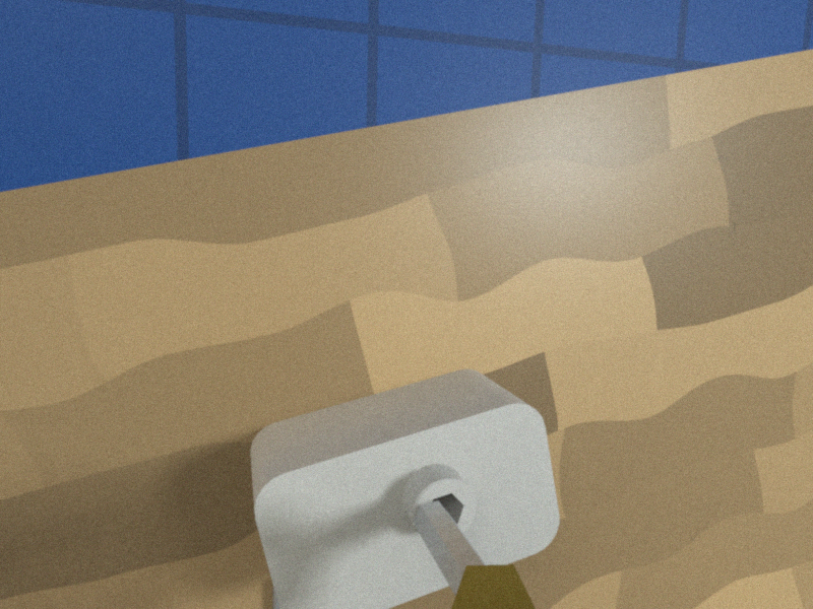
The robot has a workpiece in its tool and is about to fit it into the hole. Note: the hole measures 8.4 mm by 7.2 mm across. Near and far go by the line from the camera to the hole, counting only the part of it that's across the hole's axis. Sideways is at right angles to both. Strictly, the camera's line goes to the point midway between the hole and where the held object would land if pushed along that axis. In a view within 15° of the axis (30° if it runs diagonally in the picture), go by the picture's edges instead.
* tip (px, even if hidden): (430, 516)
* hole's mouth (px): (445, 511)
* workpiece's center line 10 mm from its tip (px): (446, 541)
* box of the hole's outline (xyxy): [427, 493, 463, 529]
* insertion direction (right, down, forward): [-0.27, -0.15, 0.95]
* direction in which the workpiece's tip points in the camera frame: [-0.27, -0.15, 0.95]
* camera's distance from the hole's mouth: 13.4 cm

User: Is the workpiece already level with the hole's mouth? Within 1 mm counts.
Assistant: yes
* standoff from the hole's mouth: 0.2 mm
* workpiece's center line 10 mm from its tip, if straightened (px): (446, 542)
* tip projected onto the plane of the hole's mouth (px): (430, 516)

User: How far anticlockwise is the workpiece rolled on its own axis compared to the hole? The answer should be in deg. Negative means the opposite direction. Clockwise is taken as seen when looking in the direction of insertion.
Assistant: -4.8
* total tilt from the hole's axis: 0.2 deg
